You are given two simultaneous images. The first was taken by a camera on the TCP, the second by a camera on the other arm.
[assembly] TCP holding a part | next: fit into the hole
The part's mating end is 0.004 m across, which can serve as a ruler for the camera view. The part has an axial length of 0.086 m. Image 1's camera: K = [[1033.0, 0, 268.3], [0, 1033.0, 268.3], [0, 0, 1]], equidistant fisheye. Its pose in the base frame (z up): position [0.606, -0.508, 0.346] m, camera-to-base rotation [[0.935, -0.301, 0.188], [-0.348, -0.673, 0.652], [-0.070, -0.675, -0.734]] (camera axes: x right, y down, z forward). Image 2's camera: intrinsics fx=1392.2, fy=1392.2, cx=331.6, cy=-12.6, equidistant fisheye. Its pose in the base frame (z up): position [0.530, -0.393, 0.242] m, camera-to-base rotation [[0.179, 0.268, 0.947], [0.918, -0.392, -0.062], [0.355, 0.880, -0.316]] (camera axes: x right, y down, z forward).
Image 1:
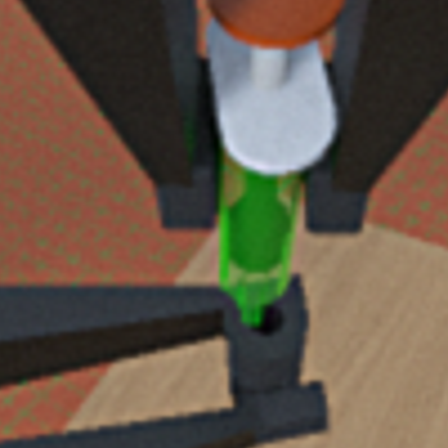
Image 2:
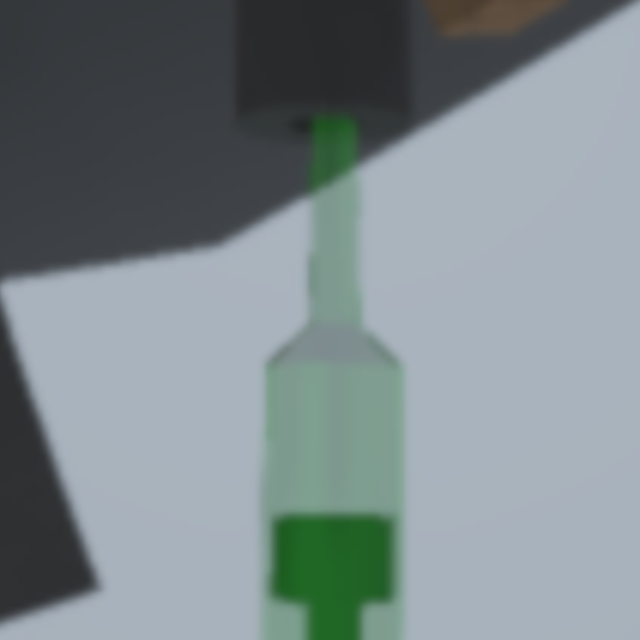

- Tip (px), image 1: [250, 316]
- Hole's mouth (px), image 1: [266, 318]
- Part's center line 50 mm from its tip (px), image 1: [261, 173]
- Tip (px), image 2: [335, 121]
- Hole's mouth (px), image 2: [324, 125]
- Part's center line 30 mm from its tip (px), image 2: [333, 520]
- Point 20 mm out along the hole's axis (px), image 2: [324, 385]
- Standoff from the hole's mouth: 0 mm
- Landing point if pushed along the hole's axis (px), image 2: [335, 118]
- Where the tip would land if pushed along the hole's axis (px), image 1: [250, 316]
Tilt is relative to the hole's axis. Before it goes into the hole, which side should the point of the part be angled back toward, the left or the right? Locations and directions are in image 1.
It should be angled back toward the right.
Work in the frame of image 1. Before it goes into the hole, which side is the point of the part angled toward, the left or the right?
It's angled toward the left.
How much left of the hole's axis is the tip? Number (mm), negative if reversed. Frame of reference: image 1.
3
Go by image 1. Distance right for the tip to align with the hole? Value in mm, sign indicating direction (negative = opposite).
3
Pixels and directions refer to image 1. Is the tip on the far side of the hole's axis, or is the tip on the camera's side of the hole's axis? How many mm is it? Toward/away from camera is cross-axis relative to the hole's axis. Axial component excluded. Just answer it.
0 mm
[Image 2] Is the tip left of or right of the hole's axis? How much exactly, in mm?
Right, 1 mm
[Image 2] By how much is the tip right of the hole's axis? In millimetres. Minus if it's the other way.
1
